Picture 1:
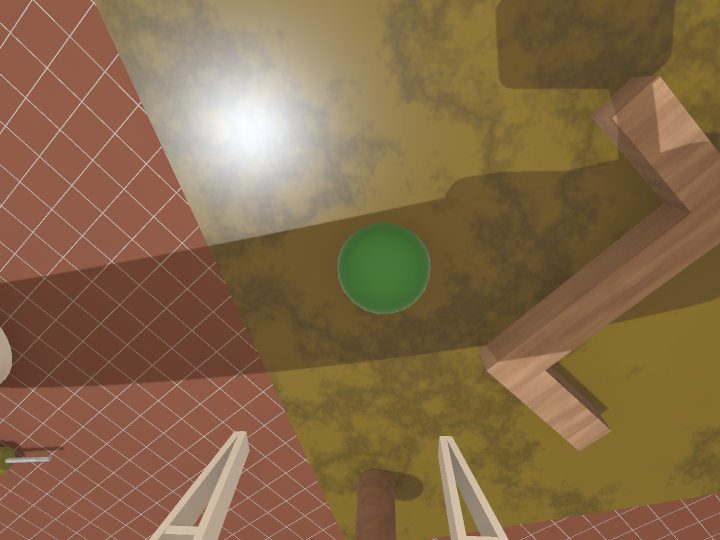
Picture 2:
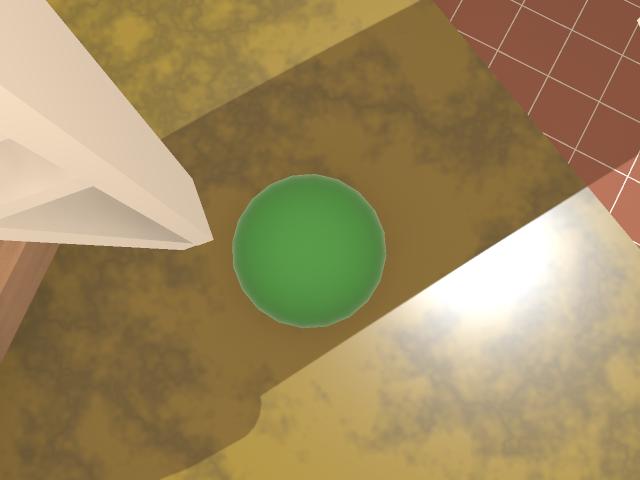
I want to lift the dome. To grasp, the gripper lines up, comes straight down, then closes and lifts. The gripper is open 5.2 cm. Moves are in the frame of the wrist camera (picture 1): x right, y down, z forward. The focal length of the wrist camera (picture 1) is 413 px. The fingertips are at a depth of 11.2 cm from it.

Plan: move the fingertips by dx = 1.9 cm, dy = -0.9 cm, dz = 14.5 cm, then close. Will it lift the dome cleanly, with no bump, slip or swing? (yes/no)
no
